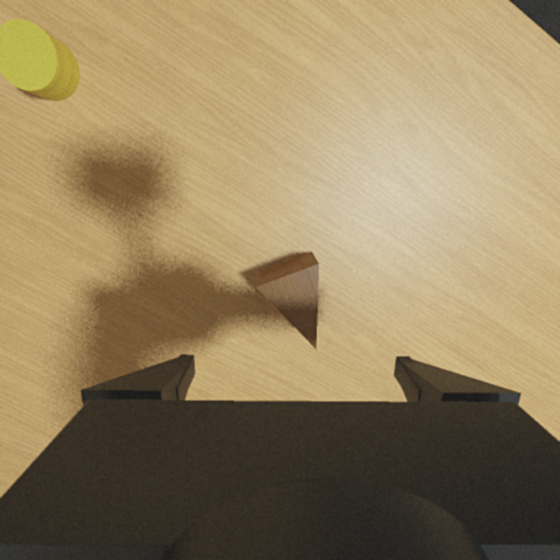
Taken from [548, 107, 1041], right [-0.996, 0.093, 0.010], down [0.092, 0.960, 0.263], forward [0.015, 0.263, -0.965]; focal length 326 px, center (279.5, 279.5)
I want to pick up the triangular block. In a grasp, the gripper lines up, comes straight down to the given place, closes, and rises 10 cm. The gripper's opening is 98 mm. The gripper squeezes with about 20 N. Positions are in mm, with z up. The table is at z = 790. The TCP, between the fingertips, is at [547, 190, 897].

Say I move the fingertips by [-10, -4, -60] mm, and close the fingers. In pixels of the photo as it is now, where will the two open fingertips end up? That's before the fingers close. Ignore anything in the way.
[231, 311] and [378, 313]

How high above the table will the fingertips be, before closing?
47 mm

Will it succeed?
No

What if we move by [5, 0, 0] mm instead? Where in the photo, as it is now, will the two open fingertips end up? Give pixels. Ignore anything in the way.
[185, 365] and [384, 366]

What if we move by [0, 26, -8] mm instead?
[206, 400] and [389, 401]

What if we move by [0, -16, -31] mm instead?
[203, 310] and [375, 312]

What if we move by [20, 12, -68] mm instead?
[193, 332] and [332, 334]

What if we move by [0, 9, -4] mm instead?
[199, 377] and [391, 378]

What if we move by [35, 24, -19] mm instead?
[149, 390] and [321, 391]

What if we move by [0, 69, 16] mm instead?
[209, 504] and [405, 505]

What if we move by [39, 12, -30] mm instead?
[146, 361] and [311, 363]
